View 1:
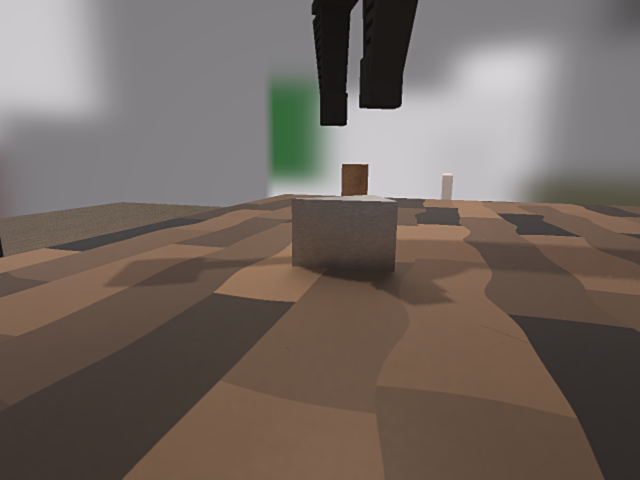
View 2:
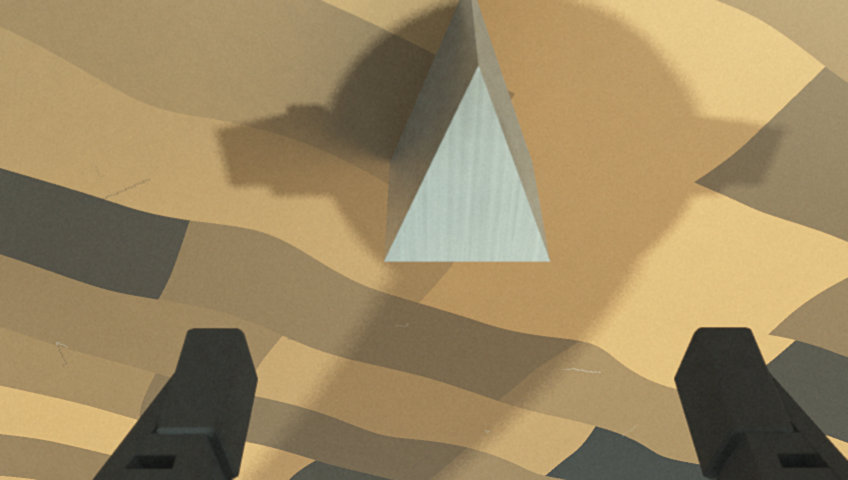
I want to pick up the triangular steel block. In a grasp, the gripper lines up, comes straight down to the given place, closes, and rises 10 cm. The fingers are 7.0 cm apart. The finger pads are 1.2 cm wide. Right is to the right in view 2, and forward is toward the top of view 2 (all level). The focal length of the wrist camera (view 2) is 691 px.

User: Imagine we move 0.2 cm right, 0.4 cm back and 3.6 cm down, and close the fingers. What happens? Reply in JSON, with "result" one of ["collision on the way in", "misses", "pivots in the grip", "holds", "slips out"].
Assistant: {"result": "misses"}

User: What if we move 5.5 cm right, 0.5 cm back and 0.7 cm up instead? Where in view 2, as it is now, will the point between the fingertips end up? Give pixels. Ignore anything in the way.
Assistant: (806, 408)

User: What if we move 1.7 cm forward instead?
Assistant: (472, 285)
